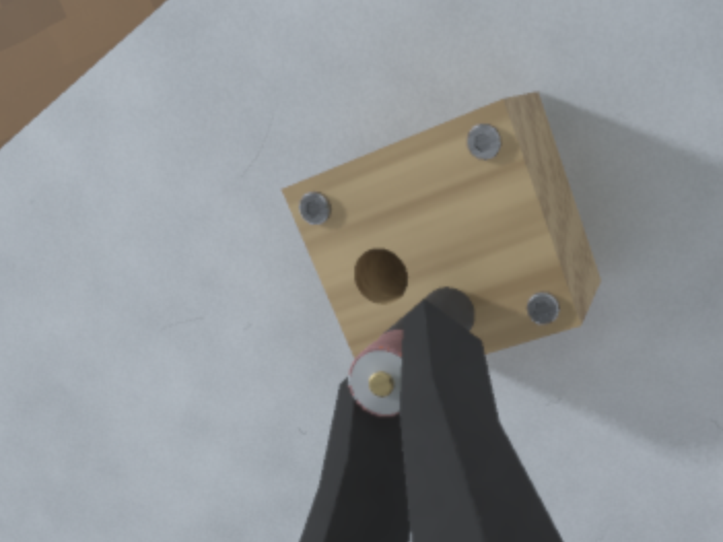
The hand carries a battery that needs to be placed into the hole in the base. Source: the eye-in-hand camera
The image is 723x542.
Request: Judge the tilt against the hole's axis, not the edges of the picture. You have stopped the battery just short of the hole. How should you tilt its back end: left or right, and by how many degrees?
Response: Left, 3°
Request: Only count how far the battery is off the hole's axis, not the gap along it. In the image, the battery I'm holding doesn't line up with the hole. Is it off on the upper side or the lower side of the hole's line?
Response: lower
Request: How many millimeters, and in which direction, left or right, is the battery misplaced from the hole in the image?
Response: 13 mm, right
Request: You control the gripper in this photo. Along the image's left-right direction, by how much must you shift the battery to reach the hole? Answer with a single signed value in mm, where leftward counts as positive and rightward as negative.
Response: +13 mm
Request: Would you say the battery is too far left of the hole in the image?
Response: No
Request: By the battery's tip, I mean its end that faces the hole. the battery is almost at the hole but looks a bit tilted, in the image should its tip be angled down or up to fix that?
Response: its tip should be angled up.
